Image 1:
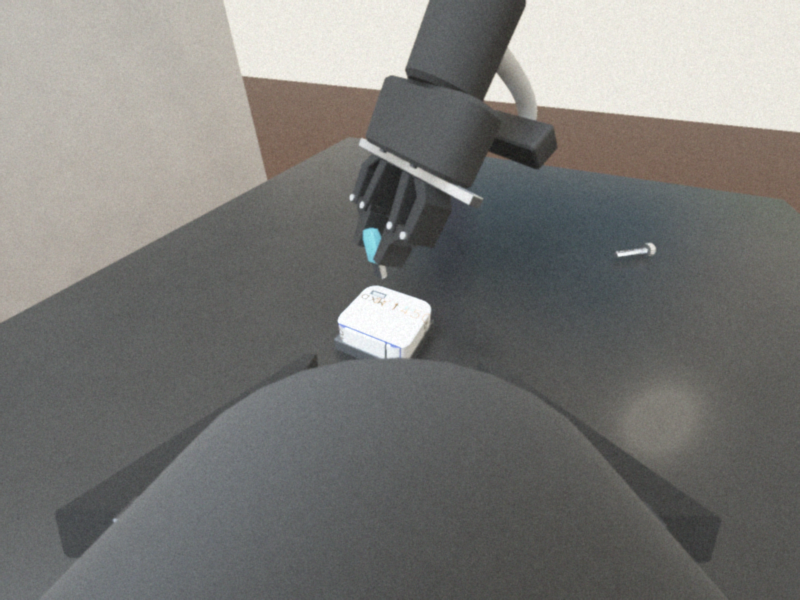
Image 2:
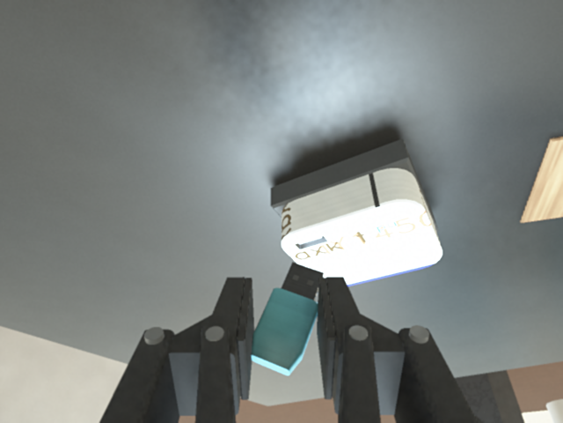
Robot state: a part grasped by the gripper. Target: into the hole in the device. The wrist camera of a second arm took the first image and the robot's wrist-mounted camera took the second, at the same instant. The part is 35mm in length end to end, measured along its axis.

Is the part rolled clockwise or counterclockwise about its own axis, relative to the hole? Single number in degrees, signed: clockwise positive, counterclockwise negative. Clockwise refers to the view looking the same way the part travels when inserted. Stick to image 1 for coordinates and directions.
29
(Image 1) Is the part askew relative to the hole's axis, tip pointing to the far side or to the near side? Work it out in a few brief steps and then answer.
If it were straight, the part would be seen about 53° from end-on
It's seen about 73° from end-on
Its rear end leans 73 - 53 = 20° to the far side, so its tip points to the near side
So: Near side
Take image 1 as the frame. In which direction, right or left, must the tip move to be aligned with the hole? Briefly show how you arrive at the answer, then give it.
Tip at (380, 276), hole at (378, 294)
Gap along the axis ≈ 14.0 mm
Pushed straight in, it lands at (381, 290)
Its miss has a component of 3.2 px right
Scale that way ≈ 1.3 px/mm
Offset = 3.2 / 1.3 = 2.5 mm
So: Left
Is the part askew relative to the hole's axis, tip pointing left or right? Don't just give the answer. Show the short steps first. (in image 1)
Tip at (380, 276)
30 mm back along its center line: (372, 237)
If it were straight, that would be at (380, 241)
The difference has a component of 7.9 px left
At about 1.43 px/mm, that's 7.9 / 1.43 = 5.5 mm
Its rear end leans asin(5.5 / 30) = 11° that way, so its tip points right
So: Right
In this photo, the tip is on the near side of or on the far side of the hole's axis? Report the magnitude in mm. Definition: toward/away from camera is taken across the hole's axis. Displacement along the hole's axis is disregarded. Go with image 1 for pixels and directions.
3.9 mm to the far side
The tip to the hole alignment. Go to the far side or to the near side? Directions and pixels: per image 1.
Near side
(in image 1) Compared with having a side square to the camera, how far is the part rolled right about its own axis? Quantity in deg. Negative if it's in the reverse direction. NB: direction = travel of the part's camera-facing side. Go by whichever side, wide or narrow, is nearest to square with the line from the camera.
26
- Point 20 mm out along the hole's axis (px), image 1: (377, 272)
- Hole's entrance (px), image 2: (311, 242)
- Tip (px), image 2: (308, 269)
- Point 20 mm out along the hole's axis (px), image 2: (314, 290)
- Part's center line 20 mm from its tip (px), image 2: (287, 320)
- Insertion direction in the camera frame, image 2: [0.00, -0.78, 0.62]
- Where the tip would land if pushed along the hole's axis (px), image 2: (306, 236)
